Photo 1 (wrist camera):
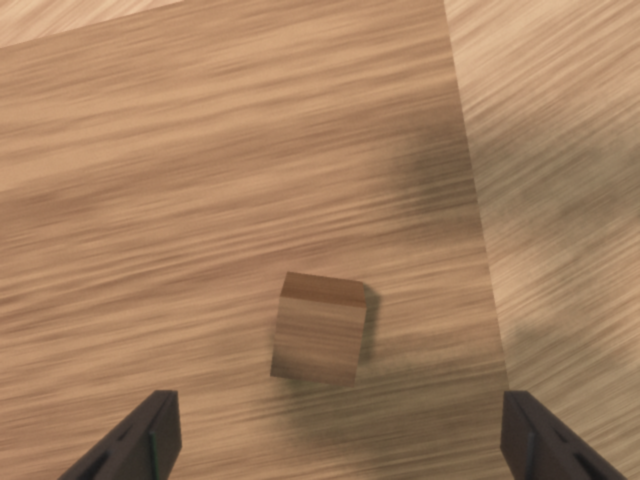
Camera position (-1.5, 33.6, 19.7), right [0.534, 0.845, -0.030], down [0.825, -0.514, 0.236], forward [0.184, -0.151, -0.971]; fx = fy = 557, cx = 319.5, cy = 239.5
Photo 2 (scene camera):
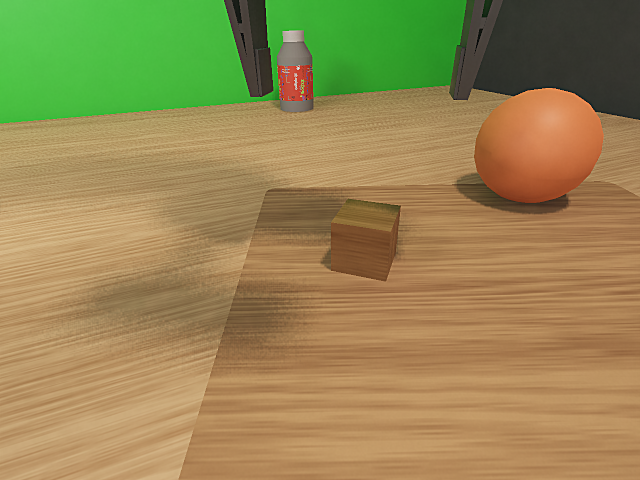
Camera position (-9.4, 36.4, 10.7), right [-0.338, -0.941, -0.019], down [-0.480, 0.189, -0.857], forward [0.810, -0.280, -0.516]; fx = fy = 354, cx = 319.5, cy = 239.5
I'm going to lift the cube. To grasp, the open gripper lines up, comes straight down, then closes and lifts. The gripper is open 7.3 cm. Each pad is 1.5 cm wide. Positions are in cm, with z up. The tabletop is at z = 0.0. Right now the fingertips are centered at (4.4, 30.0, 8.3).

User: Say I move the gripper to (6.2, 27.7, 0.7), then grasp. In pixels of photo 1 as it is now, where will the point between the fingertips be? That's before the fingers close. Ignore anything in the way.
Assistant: (312, 371)

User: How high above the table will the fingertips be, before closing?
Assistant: 0.7 cm

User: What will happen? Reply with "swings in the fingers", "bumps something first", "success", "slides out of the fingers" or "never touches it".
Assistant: slides out of the fingers

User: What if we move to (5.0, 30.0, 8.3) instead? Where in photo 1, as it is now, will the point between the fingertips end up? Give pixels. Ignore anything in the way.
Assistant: (354, 441)

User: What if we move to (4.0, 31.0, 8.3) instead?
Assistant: (370, 386)

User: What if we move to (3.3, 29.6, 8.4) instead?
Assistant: (300, 391)

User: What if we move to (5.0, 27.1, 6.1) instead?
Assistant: (263, 439)

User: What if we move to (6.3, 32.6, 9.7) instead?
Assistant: (497, 467)

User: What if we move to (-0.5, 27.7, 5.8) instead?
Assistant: (166, 264)
